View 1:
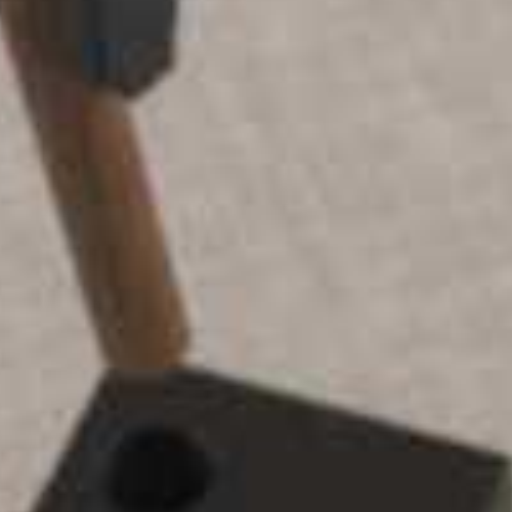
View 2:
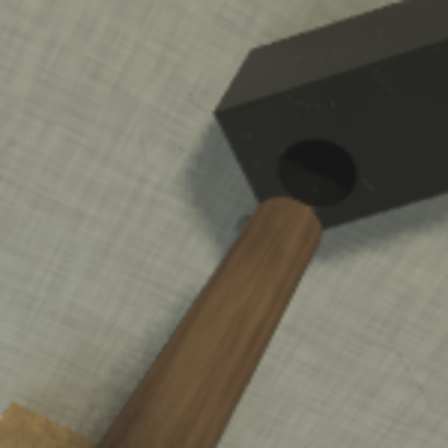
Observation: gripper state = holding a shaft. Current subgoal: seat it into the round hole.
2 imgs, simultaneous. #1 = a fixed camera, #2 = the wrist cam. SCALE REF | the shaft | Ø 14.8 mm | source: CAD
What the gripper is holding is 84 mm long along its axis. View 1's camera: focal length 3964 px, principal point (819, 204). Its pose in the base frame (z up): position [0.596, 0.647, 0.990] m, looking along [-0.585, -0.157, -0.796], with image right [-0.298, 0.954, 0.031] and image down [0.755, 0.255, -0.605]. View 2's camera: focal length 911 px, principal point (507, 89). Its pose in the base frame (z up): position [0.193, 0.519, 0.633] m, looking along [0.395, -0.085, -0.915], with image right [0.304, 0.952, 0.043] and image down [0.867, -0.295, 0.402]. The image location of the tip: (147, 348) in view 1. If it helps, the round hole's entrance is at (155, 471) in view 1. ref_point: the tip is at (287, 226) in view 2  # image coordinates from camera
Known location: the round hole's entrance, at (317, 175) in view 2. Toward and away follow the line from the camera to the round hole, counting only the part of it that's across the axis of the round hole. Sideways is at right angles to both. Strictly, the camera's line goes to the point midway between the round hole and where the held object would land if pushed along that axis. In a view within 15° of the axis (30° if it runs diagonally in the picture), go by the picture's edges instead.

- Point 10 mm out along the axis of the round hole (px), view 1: (149, 437)
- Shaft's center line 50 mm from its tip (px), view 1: (84, 132)
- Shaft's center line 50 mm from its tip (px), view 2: (188, 396)
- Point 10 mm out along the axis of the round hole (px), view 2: (310, 197)
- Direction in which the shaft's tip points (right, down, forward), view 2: [0.08, -0.38, 0.92]
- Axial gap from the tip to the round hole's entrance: 29.0 mm
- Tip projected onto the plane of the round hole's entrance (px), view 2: (309, 160)
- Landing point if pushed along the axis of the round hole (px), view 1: (165, 449)
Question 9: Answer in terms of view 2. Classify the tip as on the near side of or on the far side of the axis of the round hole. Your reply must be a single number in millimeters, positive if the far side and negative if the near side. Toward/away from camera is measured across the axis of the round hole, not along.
-3.4
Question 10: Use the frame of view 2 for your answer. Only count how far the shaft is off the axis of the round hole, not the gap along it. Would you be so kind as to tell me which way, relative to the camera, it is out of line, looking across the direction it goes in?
Toward the camera
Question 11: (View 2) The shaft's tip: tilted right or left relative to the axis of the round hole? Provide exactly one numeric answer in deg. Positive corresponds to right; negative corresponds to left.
7.2
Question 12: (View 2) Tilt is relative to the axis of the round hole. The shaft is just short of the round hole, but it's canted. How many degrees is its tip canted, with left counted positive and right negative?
-7.2°
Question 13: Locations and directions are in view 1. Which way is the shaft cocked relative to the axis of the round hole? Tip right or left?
Right
